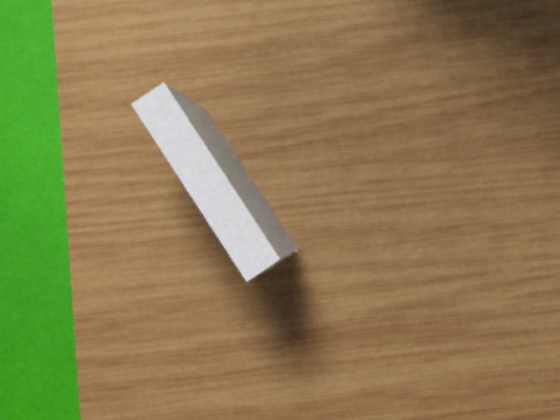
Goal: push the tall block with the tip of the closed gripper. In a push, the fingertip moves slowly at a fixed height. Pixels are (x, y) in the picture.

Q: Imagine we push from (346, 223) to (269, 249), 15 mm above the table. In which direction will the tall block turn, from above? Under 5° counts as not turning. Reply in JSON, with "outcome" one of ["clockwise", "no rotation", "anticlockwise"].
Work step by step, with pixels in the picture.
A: In the picture, it goes mostly left.
The center of mass is at (224, 185). Projected to the push's height, it's at (235, 187).
The push's line passes below the center of mass.
Pushing left, below the center of mass, turns it clockwise.
Answer: {"outcome": "clockwise"}
